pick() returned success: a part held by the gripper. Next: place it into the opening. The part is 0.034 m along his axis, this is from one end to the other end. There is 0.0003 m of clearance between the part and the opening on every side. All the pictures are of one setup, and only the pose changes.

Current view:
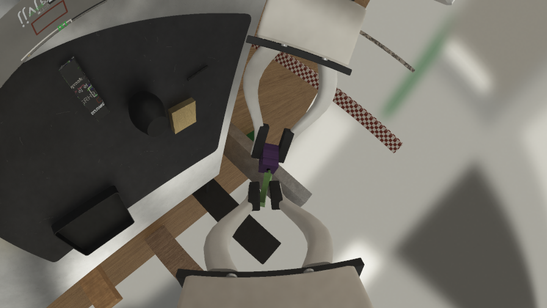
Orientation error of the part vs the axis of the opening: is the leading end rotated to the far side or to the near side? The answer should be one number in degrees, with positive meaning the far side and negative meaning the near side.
3
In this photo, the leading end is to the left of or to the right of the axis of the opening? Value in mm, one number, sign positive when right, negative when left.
1.2
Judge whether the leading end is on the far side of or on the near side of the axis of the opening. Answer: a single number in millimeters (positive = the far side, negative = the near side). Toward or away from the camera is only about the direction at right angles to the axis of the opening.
0.4
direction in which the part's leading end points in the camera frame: [0.21, -0.79, 0.57]

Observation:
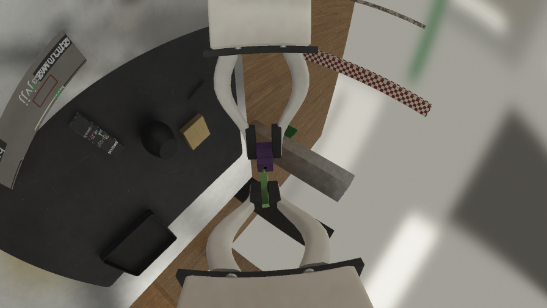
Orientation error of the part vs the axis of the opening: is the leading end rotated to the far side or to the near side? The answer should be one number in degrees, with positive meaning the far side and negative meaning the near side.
0
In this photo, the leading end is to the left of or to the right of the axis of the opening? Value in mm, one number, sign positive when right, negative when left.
-1.6
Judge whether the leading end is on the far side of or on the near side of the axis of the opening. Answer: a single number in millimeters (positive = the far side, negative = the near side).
-2.9
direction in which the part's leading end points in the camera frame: [-0.07, -0.85, 0.52]

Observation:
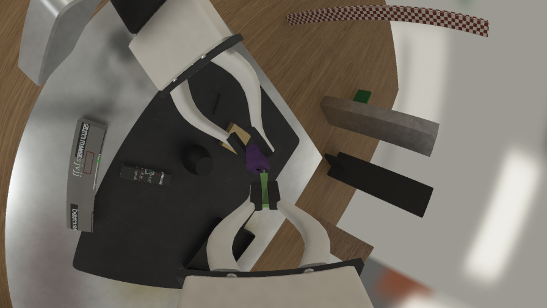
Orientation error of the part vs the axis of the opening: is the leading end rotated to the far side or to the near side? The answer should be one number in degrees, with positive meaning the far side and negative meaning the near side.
3
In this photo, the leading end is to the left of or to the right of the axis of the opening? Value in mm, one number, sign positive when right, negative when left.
4.9
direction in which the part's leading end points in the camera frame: [-0.07, -0.85, 0.52]

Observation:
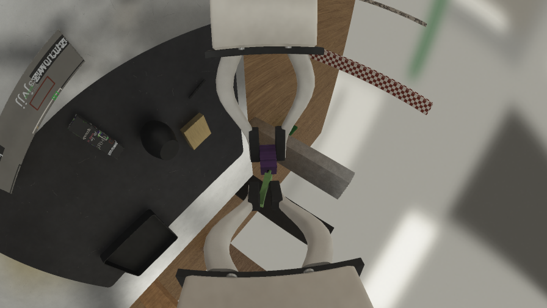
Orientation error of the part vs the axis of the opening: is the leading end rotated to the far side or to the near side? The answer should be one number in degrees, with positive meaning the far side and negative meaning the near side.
0
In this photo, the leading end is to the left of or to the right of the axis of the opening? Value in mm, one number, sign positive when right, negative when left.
1.4
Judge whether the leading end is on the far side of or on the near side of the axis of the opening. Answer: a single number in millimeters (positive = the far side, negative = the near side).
-1.9
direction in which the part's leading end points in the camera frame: [0.27, -0.84, 0.47]

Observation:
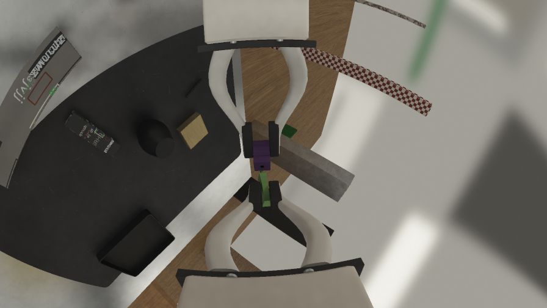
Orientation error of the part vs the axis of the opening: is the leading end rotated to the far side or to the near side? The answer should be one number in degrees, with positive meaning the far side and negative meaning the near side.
10
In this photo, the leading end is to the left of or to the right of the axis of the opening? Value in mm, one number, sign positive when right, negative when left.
-1.1
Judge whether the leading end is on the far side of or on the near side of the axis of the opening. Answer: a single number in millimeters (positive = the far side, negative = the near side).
5.8
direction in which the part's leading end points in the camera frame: [-0.19, -0.74, 0.64]

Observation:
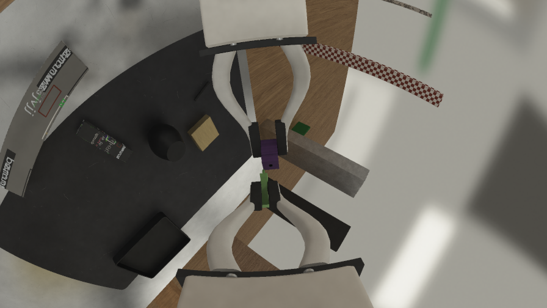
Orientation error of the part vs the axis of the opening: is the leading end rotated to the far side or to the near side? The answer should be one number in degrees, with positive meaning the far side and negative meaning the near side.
-2
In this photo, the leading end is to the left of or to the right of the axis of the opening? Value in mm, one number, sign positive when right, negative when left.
-6.8
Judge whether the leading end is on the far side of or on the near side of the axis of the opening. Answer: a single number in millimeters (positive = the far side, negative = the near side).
2.2
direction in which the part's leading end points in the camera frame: [-0.07, -0.87, 0.48]

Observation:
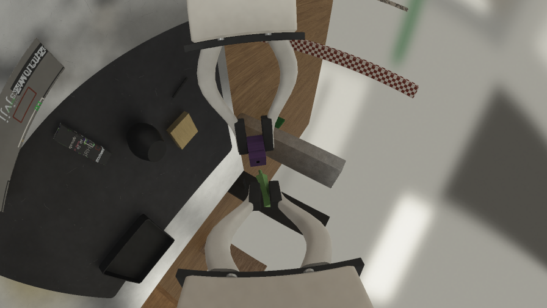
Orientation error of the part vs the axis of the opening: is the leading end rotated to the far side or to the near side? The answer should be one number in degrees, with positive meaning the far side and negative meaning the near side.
-3
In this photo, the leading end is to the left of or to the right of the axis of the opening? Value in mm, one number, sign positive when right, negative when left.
0.6
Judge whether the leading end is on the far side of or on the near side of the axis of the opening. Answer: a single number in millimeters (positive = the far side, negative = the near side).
4.5
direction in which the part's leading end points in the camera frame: [-0.28, -0.87, 0.41]

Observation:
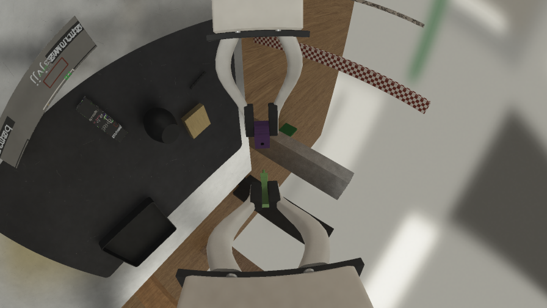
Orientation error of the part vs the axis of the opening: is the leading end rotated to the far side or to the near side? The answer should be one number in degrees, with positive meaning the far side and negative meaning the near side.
0
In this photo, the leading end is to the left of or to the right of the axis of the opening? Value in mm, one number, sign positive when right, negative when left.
0.0
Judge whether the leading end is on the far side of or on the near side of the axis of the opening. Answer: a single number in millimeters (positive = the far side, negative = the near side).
0.0
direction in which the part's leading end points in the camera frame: [-0.07, -0.85, 0.52]
